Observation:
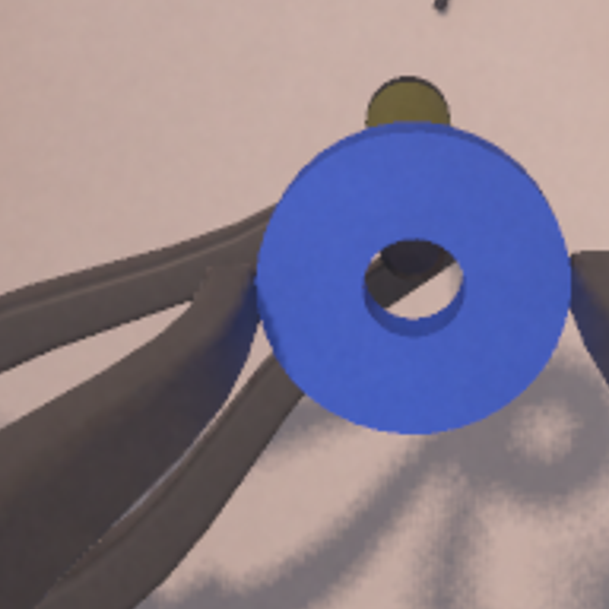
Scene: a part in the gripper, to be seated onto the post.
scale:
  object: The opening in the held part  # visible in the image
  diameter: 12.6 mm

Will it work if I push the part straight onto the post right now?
Yes. It's lined up and straight, so guide it straight on.

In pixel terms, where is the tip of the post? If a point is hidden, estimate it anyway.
[413, 250]

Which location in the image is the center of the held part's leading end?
[413, 271]

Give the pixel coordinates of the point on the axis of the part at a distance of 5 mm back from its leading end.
[413, 282]

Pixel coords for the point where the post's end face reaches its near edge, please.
[412, 225]

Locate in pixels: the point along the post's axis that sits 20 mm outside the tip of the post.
[414, 294]

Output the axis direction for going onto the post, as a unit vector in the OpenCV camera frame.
[-0.01, -0.30, 0.95]

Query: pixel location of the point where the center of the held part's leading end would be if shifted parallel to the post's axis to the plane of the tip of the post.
[412, 252]
